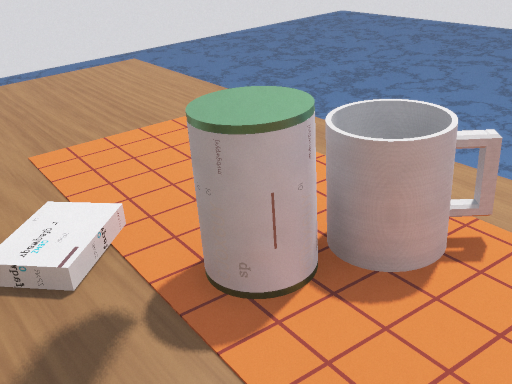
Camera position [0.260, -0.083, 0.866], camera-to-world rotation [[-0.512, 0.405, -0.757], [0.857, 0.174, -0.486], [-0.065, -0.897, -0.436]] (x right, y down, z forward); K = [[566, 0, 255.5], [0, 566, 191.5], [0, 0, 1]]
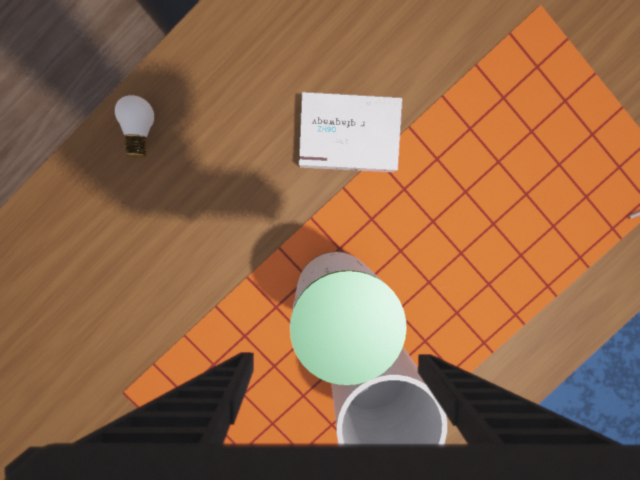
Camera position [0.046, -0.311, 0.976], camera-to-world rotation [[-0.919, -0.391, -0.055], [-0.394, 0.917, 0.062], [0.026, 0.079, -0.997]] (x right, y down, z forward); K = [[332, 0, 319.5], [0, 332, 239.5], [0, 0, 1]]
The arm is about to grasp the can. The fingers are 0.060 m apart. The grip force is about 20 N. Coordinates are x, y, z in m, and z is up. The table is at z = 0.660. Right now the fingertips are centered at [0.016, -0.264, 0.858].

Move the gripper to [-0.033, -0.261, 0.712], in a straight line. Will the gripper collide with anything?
Yes.

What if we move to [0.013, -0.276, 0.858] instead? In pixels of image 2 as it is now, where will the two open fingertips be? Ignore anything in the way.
[275, 335] and [439, 337]

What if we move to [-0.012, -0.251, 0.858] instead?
[311, 420] and [471, 421]
